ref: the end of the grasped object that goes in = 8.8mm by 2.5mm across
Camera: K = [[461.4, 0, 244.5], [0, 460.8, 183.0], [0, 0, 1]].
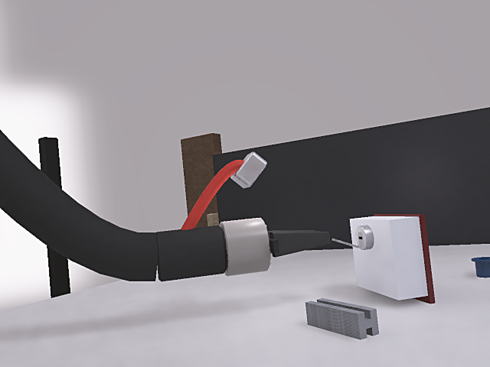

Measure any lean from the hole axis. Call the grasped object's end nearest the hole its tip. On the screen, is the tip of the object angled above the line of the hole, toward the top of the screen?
No

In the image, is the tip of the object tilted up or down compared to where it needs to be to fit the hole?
down

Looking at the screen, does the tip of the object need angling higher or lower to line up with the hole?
Higher

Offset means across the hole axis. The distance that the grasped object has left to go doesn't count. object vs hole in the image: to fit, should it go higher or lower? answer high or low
high

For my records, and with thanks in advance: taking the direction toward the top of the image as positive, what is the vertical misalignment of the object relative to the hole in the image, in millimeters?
-10.9 mm

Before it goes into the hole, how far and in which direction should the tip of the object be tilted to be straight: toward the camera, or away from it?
25° away from the camera

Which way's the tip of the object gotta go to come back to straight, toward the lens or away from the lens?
Away

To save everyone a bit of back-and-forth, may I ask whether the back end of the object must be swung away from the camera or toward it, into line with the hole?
Toward
